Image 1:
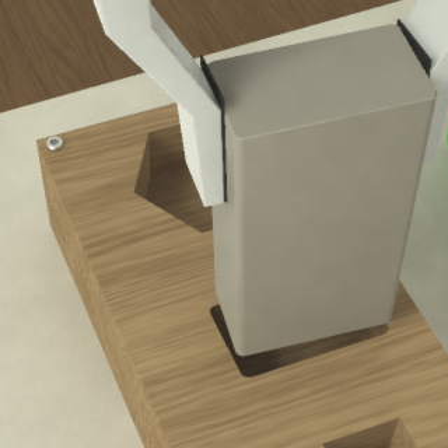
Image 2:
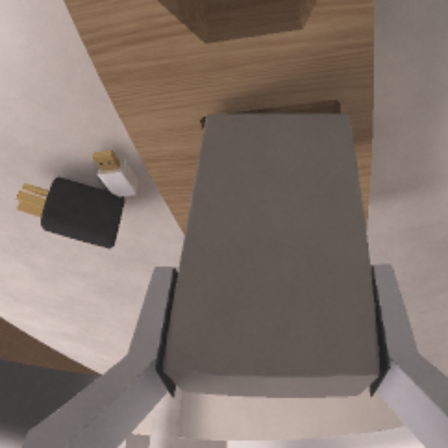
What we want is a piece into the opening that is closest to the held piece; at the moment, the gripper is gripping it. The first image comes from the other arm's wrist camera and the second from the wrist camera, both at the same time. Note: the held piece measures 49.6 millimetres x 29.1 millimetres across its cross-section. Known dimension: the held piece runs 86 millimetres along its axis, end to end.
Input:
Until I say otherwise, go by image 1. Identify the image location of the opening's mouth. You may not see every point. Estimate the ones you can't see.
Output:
x=298, y=319

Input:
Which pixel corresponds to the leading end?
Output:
x=301, y=304

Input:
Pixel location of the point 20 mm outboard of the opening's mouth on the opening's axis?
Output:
x=305, y=278

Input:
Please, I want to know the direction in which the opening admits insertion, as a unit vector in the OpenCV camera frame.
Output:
[0.01, 0.53, 0.85]

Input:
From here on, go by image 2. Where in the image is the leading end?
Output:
x=277, y=142

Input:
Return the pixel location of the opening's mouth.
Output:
x=274, y=137

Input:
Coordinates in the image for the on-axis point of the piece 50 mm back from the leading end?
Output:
x=275, y=267

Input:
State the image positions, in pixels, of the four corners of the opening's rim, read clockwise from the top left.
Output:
x=198, y=117, x=339, y=98, x=342, y=154, x=217, y=169

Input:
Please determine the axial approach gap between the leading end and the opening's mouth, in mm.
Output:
4.8 mm

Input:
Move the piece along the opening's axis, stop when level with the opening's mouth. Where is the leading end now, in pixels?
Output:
x=277, y=133

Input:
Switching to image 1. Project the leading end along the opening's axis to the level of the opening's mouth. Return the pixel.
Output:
x=300, y=313

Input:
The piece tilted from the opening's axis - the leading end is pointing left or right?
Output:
Right

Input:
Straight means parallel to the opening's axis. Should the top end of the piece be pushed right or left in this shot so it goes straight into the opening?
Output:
Right.

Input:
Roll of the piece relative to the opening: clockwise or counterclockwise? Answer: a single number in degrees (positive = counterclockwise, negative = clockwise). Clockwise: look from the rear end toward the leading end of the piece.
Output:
-8

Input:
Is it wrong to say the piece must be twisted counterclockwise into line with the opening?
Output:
No

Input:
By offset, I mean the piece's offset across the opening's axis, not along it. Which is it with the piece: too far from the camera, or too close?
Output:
Too far from the camera, 2.4 mm.
